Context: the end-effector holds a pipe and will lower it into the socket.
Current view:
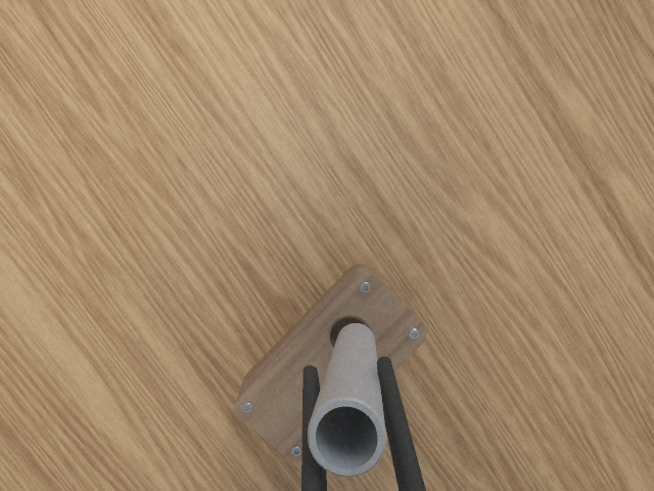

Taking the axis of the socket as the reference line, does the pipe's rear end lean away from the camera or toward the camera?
toward

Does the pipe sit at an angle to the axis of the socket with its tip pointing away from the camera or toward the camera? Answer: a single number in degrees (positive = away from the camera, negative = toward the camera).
10

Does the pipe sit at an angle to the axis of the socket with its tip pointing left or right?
right

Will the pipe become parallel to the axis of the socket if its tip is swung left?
yes
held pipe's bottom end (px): (355, 342)
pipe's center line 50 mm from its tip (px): (352, 374)
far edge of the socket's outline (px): (353, 355)
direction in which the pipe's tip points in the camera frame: [0.09, 0.03, 1.00]
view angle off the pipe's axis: 10°
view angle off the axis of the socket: 19°
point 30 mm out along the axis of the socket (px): (355, 366)
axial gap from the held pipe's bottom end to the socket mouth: 5.9 mm
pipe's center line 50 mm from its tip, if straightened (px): (370, 401)
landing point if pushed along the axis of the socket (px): (354, 337)
